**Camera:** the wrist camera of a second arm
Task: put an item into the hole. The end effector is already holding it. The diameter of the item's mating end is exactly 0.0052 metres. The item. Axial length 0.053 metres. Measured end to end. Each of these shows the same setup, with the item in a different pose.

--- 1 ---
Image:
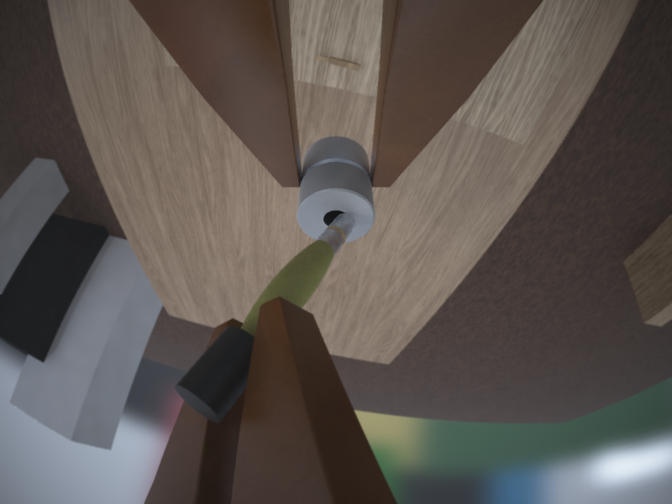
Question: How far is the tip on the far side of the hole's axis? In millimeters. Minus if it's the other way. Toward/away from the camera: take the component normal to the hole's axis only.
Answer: -0.2
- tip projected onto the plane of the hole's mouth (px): [346, 218]
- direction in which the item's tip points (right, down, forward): [0.42, -0.54, 0.73]
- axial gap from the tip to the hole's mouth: 1.3 mm

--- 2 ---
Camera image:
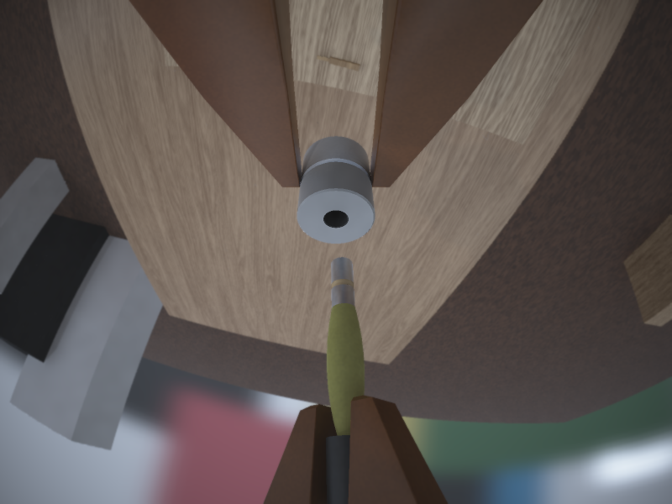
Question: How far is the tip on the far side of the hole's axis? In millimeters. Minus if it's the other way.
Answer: 6.4
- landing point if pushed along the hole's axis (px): [341, 236]
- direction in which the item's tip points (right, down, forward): [-0.02, -0.79, 0.62]
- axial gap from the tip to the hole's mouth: 8.5 mm

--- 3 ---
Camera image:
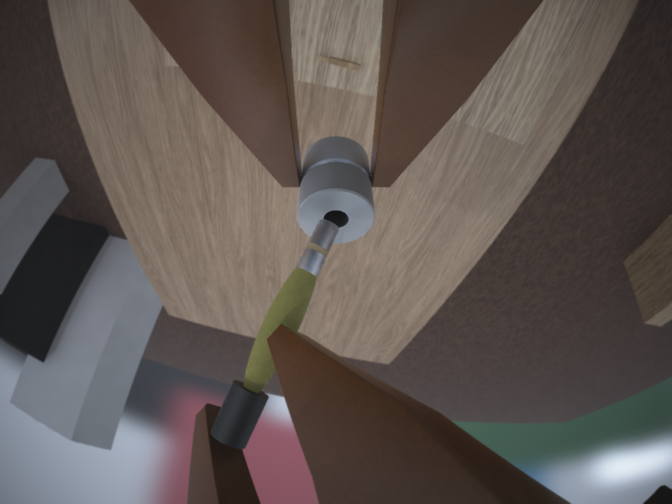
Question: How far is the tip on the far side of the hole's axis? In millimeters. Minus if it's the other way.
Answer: -2.3
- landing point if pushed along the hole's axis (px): [329, 212]
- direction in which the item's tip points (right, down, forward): [0.40, -0.87, 0.28]
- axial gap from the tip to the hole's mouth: 4.0 mm
